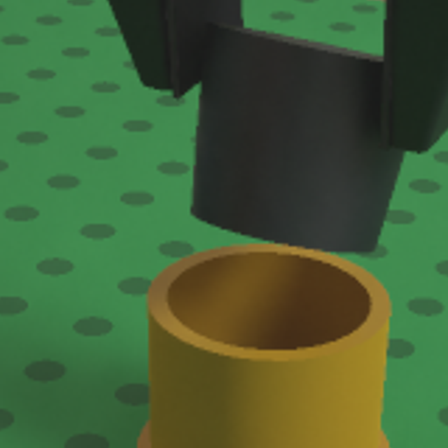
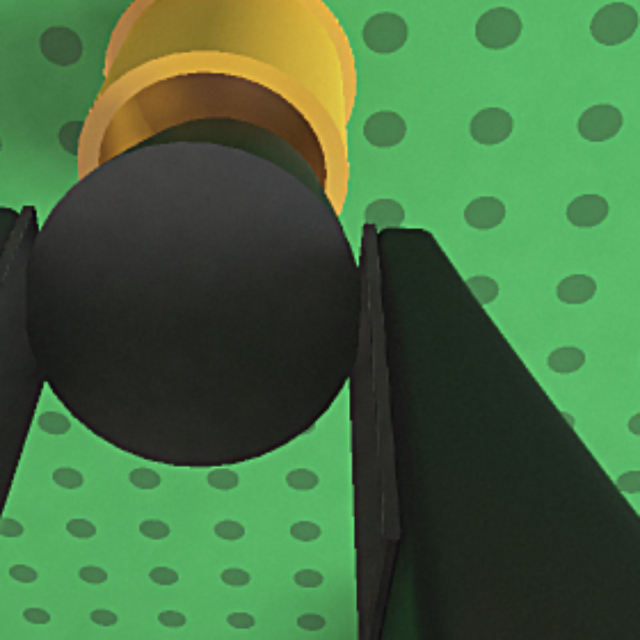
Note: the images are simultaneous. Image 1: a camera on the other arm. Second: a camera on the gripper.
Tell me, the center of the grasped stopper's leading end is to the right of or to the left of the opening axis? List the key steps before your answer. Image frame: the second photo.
Leading end at (217, 227), opening at (211, 175)
Gap along the axis ≈ 10.8 mm
Pushed straight in, it lands at (226, 176)
Its miss has a component of 14.5 px to the right
Scale that way ≈ 8.07 px/mm
Offset = 14.5 / 8.07 = 1.8 mm
Answer: right
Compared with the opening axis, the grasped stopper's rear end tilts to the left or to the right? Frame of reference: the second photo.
left
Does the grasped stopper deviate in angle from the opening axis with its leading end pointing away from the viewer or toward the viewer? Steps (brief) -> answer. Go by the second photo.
Leading end at (217, 227)
20 mm back along its center line: (197, 293)
If it were straight, that would be at (196, 356)
The difference has a component of 54.1 px toward the viewer
At about 8.3 px/mm, that's 54.1 / 8.3 = 6.5 mm
Its rear end leans asin(6.5 / 20) = 19° that way, so its leading end points away from the viewer
Answer: away
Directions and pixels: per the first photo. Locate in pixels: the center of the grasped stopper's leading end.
(283, 230)
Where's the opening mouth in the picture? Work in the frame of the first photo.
(269, 298)
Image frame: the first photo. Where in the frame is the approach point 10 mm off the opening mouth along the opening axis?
(271, 232)
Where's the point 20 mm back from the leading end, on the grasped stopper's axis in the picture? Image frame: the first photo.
(312, 76)
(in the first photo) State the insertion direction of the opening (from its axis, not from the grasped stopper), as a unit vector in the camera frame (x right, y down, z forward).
[-0.06, 0.79, 0.62]
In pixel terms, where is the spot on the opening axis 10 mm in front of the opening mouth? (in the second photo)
(202, 222)
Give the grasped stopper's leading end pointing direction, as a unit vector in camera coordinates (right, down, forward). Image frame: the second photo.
[0.05, -0.16, 0.99]
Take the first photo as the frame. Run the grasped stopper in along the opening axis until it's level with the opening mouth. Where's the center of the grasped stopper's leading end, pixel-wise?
(281, 301)
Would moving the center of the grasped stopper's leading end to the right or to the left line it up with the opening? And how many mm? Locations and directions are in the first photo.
left, 1.6 mm
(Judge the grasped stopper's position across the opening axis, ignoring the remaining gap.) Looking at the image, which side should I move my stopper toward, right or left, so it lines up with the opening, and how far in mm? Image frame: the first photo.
Left, 1.6 mm
